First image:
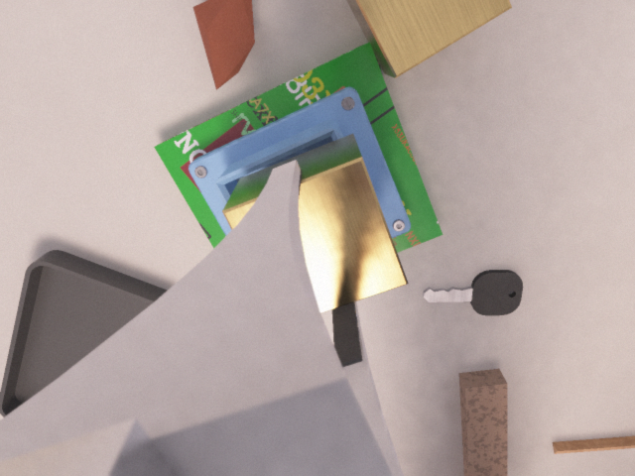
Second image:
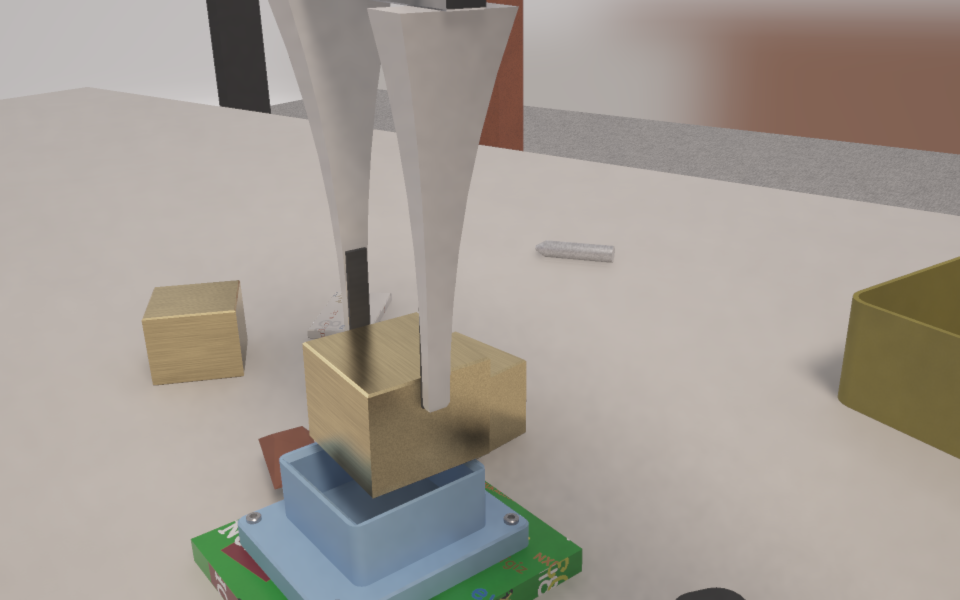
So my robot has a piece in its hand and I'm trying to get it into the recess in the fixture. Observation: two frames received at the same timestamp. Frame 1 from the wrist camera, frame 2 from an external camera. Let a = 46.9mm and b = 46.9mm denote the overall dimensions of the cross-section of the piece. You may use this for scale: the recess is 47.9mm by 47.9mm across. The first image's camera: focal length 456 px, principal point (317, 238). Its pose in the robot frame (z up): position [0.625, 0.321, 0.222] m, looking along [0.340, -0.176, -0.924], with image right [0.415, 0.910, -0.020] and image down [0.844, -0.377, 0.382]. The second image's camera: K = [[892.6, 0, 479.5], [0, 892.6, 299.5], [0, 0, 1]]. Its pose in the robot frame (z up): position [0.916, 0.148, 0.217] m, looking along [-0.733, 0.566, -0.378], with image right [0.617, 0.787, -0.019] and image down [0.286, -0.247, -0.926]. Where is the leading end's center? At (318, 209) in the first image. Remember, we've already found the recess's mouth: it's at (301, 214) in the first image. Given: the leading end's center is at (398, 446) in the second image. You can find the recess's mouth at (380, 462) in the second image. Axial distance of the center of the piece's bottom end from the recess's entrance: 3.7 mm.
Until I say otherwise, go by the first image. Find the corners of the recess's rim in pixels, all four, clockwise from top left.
(223, 185), (331, 136), (376, 240), (275, 281)

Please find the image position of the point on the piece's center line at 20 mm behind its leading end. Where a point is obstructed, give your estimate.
(318, 227)

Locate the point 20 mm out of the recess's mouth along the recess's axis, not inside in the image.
(298, 231)

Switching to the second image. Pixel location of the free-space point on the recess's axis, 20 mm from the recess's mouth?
(377, 413)

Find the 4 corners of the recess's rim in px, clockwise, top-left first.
(288, 458), (400, 415), (475, 467), (357, 520)

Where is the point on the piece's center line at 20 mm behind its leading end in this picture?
(396, 397)

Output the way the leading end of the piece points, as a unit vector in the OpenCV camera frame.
[-0.01, 0.92, 0.39]

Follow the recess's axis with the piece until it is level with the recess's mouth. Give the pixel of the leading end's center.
(398, 454)

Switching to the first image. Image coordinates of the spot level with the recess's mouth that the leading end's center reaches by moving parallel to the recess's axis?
(318, 206)

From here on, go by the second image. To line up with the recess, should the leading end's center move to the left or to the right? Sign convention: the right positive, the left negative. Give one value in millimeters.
-7

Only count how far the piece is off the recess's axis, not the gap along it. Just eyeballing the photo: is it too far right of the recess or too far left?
It's too far right.

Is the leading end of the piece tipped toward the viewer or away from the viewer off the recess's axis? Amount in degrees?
1° away

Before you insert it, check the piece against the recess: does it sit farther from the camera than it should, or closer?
Farther

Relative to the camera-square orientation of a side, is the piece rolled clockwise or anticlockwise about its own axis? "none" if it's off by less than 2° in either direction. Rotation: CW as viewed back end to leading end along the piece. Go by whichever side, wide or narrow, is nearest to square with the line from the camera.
Anticlockwise

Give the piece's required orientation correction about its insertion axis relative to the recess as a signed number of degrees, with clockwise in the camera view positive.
-3°

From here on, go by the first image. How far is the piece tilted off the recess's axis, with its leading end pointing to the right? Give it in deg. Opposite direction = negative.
-1
